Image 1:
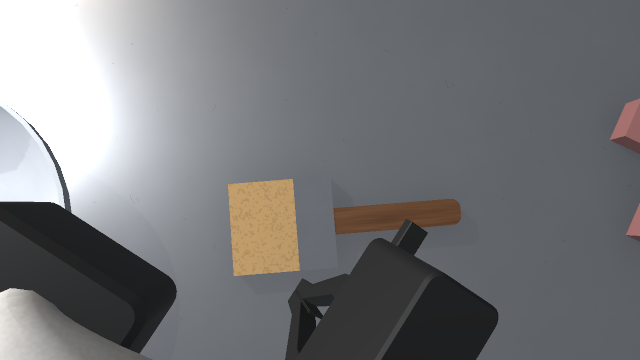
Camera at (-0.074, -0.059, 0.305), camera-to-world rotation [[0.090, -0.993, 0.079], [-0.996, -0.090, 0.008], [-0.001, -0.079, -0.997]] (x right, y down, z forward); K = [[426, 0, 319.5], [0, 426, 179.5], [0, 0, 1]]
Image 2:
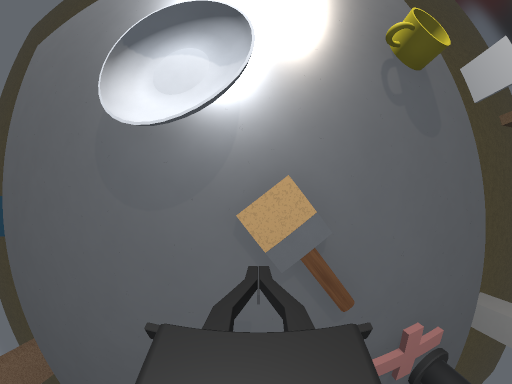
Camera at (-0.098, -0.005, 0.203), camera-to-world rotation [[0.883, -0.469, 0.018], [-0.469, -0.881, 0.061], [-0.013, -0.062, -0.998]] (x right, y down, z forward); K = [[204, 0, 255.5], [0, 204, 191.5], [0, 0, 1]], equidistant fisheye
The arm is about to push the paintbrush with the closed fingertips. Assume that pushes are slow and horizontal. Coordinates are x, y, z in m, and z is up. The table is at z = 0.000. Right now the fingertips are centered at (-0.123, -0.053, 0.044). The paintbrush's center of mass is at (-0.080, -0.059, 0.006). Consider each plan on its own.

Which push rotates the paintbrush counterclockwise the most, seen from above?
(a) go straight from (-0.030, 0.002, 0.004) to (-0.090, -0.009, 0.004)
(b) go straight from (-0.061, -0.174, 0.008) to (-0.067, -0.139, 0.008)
(a)

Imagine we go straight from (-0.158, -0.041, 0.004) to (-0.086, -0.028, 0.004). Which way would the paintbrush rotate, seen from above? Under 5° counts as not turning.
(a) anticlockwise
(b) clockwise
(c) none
b

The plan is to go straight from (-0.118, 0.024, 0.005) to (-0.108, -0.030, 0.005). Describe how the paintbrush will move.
It slides, and turns counterclockwise by about 10° (seen from above).

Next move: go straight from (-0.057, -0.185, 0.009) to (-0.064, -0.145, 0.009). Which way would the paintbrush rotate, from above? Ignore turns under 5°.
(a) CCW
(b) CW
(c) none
c

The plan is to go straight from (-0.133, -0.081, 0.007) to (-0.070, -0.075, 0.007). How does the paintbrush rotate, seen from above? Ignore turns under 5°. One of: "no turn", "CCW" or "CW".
CCW

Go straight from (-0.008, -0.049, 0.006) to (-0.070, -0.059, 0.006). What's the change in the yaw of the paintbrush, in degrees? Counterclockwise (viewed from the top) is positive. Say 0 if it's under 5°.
0

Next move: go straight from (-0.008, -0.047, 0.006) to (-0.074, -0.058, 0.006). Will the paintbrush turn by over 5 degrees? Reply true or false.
false
